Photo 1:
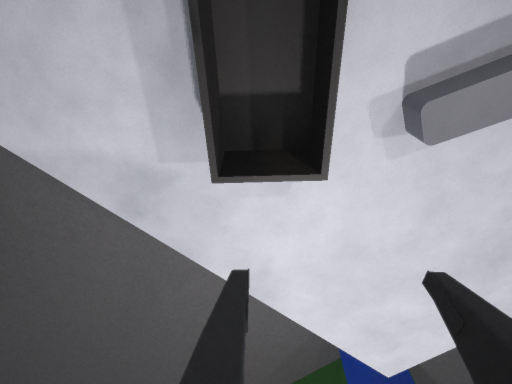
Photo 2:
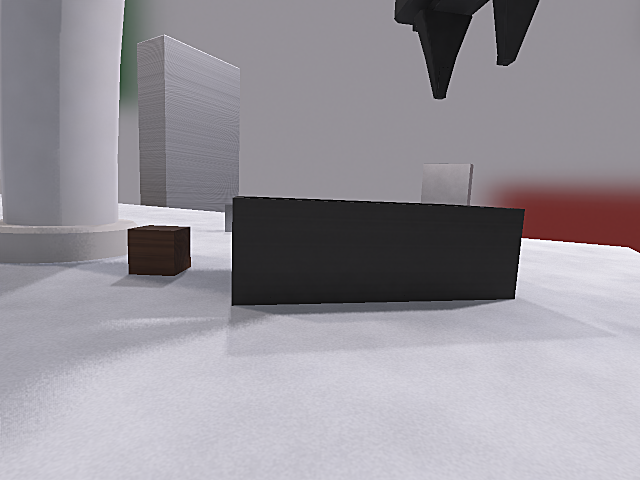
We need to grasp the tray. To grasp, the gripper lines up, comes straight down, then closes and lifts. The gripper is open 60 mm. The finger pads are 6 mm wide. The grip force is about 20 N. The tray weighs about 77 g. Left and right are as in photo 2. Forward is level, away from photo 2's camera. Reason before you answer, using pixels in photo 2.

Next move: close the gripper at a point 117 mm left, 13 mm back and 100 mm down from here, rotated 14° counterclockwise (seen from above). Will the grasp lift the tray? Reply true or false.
Open fingertips: (248, 241) and (272, 257)
Their height above the table: 13 mm
Way in: clear.
The fingers overlap it by 30 mm from their tips.
Width at the pads: 6 mm
Once gripped, the pads press on it about 5° from head-on.
Weight: about 77 g
Center of mass: (363, 252), 62 mm horizontally from the middle of where it's gripped
The pads can hold that.
Answer: true
